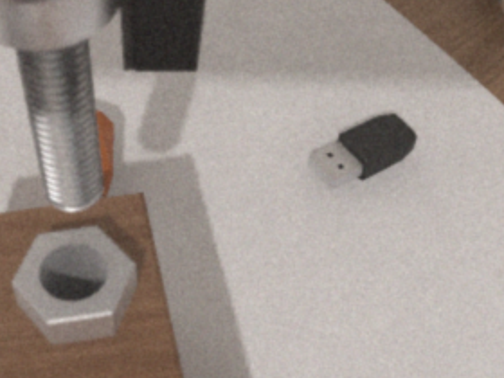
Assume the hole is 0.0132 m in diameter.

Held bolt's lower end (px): (74, 187)
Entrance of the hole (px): (73, 271)
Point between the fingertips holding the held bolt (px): (53, 49)
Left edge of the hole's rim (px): (38, 277)
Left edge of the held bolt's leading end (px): (44, 192)
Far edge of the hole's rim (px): (69, 244)
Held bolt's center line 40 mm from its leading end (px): (51, 37)
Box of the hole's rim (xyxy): [38, 243, 108, 301]
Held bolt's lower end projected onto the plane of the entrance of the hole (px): (77, 210)
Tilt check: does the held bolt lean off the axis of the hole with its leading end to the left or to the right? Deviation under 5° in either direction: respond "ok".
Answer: ok
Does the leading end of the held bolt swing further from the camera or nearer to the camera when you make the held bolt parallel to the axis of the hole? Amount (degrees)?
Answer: Nearer, 4°
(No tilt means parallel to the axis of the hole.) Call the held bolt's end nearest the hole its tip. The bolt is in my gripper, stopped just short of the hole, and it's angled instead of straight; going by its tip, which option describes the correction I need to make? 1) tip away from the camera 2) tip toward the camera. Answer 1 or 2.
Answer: 2
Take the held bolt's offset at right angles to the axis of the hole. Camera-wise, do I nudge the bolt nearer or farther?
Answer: nearer
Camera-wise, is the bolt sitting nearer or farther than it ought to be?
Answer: farther
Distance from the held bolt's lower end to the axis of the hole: 14.6 mm
